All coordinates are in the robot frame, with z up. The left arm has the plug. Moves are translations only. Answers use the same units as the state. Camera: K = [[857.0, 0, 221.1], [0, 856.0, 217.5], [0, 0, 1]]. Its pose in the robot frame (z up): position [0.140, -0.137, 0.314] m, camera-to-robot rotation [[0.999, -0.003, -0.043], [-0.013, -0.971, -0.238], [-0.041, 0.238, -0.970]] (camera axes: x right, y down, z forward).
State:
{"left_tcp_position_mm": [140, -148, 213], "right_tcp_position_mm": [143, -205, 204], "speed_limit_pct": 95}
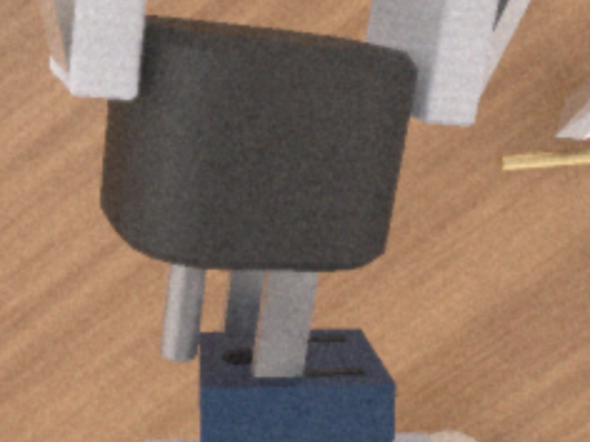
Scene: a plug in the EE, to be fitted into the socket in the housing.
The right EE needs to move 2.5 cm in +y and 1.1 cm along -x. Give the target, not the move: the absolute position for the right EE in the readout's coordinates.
[132, -180, 204]
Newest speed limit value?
95%
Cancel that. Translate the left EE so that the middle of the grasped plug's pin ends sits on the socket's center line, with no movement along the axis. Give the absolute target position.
[149, -148, 208]
